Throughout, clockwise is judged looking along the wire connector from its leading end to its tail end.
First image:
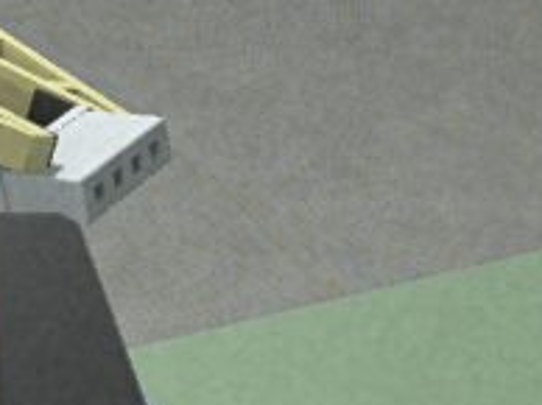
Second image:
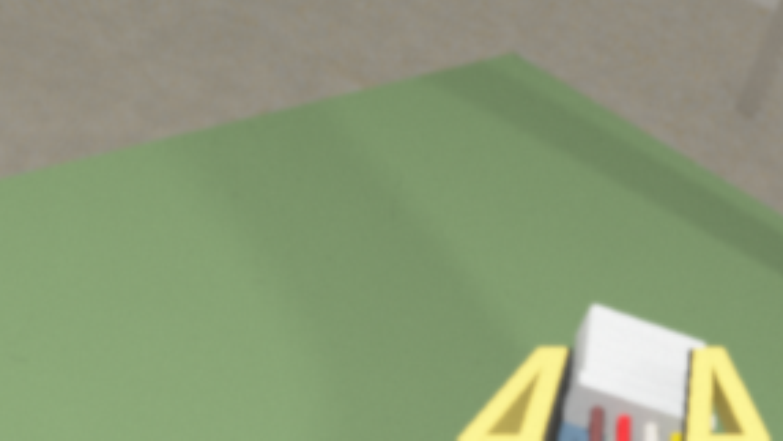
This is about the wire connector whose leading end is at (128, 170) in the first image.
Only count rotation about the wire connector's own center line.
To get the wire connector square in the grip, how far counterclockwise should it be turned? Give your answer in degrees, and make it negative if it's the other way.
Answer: -26.0
